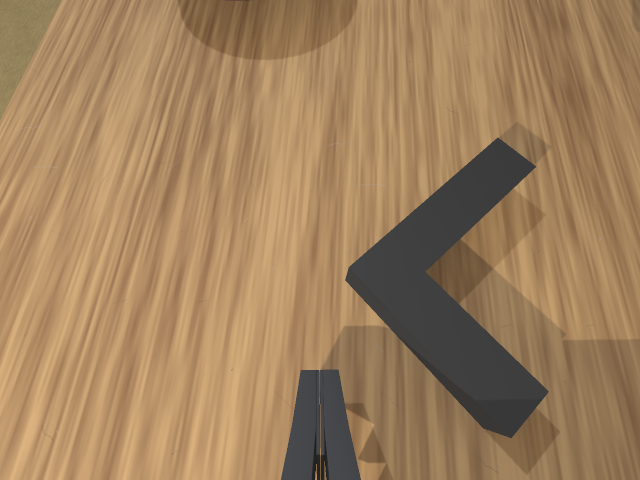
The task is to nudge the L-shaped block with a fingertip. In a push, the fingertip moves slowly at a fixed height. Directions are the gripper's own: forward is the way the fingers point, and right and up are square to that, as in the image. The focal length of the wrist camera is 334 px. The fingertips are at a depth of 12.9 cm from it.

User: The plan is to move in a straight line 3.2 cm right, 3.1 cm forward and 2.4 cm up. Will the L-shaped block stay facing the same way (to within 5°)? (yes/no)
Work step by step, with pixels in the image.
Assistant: The push goes from [319, 385] to [393, 285].
In the image, it goes mostly up.
The center of mass is at [444, 267].
The push's line passes left of the center of mass.
Pushing up, left of the center of mass, turns it clockwise.
Answer: no
